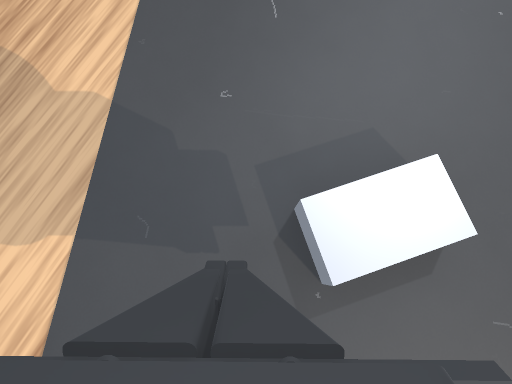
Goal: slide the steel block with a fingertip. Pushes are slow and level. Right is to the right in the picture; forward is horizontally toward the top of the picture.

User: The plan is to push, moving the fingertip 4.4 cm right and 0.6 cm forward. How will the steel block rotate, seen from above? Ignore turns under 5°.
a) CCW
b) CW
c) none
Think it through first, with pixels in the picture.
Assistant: The push goes from (226, 272) to (343, 255).
In the picture, it goes mostly right.
The center of mass is at (378, 220). Projected to the push's height, it's at (383, 218).
The push's line passes below the center of mass.
Pushing right, below the center of mass, turns it counterclockwise.
Answer: a

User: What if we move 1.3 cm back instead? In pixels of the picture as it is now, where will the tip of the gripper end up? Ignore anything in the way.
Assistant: (226, 308)

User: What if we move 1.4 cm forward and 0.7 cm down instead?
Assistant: (228, 235)
